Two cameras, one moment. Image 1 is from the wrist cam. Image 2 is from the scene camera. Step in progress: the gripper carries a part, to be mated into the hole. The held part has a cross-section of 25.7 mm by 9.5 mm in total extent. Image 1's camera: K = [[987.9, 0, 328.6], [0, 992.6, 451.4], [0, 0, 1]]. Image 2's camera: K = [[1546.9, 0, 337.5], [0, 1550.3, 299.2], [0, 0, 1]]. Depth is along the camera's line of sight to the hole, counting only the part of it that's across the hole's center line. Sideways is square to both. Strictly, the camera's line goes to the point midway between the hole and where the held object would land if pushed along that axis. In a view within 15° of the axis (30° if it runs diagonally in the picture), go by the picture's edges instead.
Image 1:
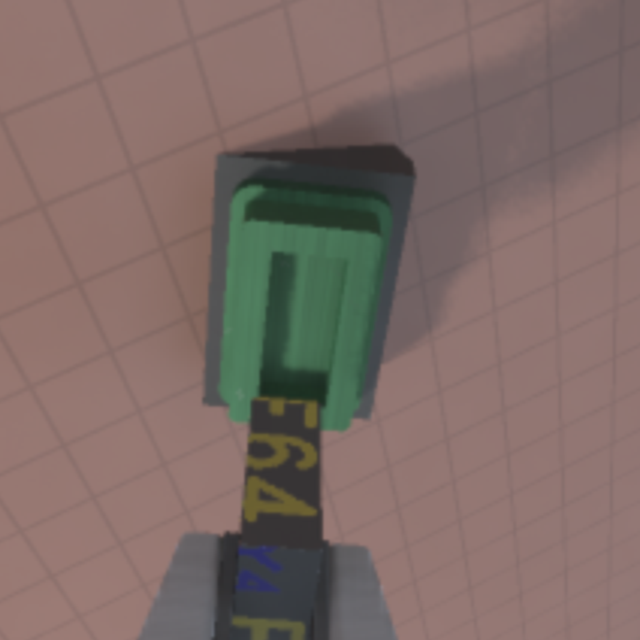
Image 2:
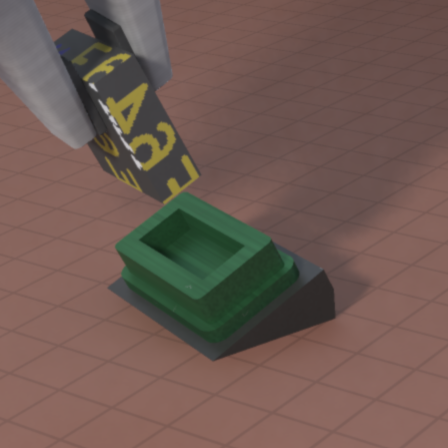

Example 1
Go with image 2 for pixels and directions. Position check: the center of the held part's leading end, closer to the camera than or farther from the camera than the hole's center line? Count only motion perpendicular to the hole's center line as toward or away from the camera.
Closer

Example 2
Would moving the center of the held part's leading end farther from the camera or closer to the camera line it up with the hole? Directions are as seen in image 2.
Farther
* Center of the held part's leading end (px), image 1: x=277, y=472
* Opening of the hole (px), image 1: x=300, y=334
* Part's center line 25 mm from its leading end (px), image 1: x=272, y=602
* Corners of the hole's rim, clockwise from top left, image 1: x=271, y=251, x=348, y=259, x=326, y=408, x=257, y=402
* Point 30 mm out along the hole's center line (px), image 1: x=299, y=456
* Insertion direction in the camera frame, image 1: [-0.02, -0.63, 0.77]
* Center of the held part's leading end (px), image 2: x=151, y=172
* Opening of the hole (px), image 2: x=190, y=242
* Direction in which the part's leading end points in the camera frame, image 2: [0.38, 0.72, 0.58]
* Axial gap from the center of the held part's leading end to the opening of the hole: 23.9 mm
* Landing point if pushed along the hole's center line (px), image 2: x=201, y=261
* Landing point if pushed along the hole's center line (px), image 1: x=281, y=376
